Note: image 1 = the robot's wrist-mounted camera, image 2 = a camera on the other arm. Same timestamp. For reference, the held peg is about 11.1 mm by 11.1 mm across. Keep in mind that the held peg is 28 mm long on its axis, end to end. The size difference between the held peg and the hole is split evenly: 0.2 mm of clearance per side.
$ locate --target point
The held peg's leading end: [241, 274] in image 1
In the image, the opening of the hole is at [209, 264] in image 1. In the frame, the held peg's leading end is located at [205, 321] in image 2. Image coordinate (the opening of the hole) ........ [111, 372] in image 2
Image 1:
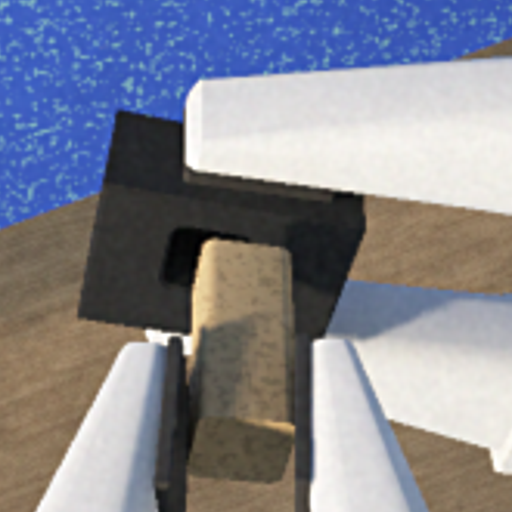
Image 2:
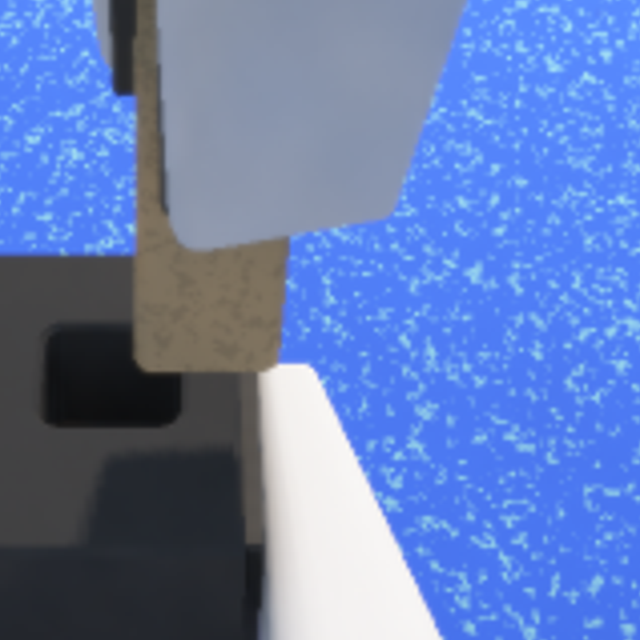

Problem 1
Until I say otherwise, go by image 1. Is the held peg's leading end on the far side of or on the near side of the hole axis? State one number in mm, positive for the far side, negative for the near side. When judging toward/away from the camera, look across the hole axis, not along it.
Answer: -7

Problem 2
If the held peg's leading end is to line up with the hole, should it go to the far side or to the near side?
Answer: Far side

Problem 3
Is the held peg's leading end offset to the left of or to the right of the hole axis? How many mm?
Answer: Right, 4 mm

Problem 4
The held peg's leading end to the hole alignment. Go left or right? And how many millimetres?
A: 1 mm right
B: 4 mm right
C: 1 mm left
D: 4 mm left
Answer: D

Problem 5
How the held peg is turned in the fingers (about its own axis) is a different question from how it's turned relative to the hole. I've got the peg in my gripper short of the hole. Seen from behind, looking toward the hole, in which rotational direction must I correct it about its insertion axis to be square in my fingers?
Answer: Counter-clockwise

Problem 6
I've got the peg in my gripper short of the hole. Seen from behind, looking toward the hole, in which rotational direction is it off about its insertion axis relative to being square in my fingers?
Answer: Clockwise

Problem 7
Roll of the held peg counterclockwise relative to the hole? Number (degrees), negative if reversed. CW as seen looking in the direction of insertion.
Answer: +2

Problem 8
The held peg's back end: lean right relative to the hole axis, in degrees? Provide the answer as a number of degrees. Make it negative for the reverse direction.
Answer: +2

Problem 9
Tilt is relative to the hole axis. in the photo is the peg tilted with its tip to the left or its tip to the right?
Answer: left

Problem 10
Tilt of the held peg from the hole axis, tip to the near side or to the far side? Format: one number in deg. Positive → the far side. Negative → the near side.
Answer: +1
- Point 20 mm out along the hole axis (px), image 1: [200, 376]
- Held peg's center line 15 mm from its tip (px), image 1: [241, 362]
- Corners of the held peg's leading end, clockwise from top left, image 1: [205, 237], [292, 249], [275, 309], [191, 299]
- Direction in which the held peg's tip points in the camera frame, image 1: [-0.07, -0.67, 0.74]
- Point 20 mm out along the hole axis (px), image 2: [104, 183]
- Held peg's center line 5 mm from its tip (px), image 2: [207, 274]
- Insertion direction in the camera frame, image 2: [-0.02, 0.78, 0.63]
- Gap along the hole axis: 9 mm
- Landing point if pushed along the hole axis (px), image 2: [204, 398]
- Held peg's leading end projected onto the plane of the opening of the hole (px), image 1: [243, 228]
